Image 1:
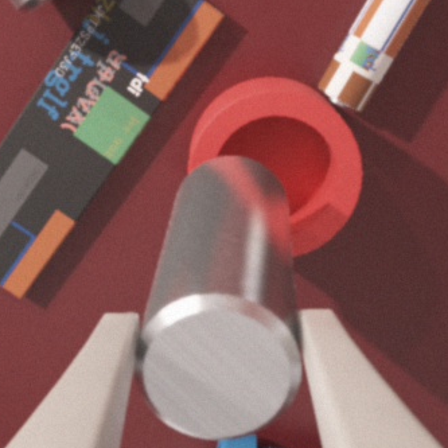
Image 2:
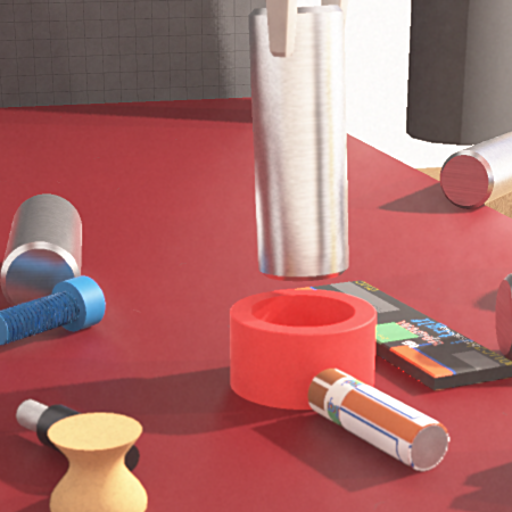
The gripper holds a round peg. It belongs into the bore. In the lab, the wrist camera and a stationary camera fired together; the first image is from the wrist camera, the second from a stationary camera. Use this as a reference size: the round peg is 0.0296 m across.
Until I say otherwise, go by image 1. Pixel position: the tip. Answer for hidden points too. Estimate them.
[231, 207]
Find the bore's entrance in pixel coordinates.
[275, 177]
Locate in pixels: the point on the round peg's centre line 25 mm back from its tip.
[228, 245]
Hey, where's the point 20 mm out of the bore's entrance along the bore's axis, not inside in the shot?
[280, 197]
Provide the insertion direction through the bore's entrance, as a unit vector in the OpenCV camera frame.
[0.00, -0.31, 0.95]
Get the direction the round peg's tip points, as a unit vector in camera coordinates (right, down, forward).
[0.05, -0.38, 0.92]
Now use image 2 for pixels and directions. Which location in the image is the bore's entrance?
[302, 310]
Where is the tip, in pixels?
[303, 273]
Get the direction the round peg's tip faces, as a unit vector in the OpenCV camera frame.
[0.04, 0.95, 0.30]
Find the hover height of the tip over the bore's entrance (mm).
8.5
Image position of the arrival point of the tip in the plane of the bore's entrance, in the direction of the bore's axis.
[303, 298]
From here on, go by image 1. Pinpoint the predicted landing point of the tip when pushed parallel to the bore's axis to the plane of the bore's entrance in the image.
[231, 199]
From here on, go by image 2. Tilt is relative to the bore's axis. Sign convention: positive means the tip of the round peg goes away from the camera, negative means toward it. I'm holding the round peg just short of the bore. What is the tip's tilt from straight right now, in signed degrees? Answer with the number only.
-5
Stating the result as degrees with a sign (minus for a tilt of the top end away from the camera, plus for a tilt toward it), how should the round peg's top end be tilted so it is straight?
+5°
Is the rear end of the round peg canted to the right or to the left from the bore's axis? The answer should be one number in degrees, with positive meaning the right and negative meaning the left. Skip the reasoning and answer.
-3
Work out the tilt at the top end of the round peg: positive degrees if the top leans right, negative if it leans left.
-3°
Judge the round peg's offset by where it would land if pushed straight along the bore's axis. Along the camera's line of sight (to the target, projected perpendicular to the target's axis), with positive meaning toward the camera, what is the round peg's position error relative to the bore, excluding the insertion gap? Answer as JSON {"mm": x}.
{"mm": -13.2}
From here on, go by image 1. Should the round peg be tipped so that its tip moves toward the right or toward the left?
Its tip should move toward the left.
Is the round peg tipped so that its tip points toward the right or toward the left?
Its tip points toward the right.
